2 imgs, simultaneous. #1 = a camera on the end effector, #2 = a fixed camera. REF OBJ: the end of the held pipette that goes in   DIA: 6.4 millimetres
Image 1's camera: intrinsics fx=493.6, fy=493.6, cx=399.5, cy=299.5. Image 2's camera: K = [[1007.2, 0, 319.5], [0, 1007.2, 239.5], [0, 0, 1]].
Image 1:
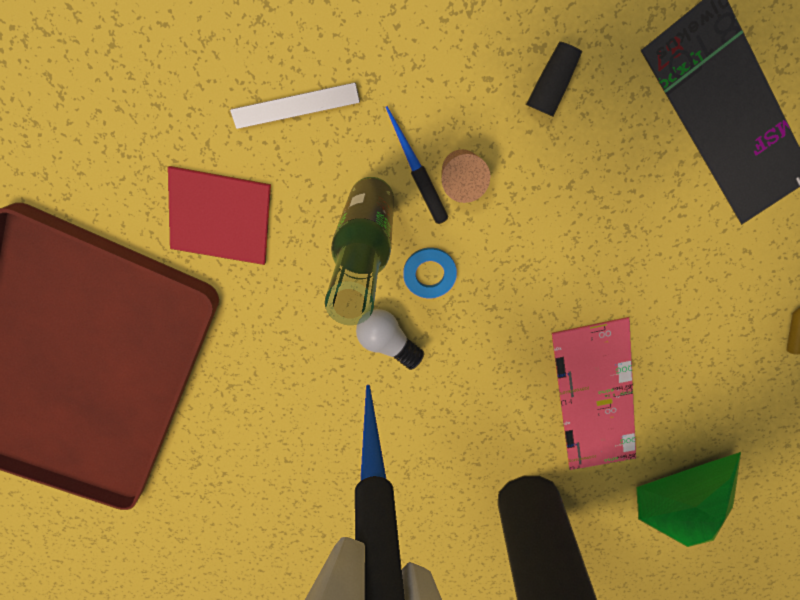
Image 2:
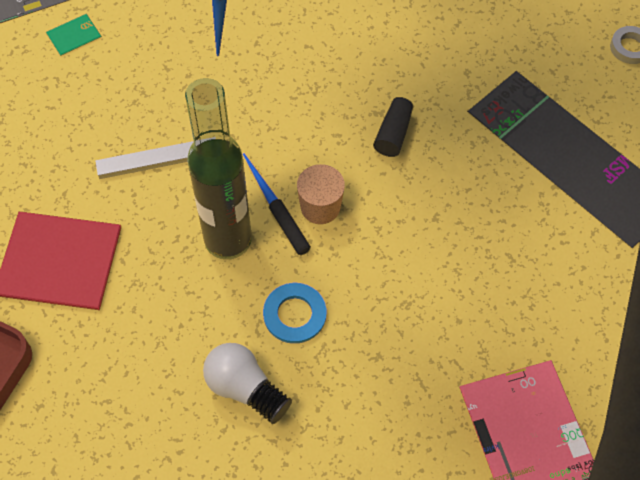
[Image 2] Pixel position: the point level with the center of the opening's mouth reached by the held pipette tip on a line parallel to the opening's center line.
(224, 108)

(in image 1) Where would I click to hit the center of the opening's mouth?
(349, 303)

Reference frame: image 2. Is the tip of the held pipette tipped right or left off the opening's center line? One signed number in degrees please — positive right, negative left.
-6

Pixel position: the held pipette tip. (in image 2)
(217, 55)

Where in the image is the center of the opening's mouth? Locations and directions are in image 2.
(204, 94)

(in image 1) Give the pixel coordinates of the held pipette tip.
(368, 386)

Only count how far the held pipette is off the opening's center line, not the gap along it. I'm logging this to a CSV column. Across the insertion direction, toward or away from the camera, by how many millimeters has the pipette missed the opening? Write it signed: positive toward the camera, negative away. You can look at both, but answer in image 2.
9.0

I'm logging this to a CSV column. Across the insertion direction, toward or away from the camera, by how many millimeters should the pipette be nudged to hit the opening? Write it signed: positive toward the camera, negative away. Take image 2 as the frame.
-9.0

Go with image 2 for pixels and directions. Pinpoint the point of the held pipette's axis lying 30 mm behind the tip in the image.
(219, 7)

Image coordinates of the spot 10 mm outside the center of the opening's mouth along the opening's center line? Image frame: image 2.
(202, 80)

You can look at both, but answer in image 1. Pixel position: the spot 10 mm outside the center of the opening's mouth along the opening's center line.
(346, 317)

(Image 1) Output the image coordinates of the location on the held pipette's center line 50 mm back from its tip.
(376, 531)

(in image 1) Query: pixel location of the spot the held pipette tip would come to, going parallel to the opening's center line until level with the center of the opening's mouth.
(374, 323)
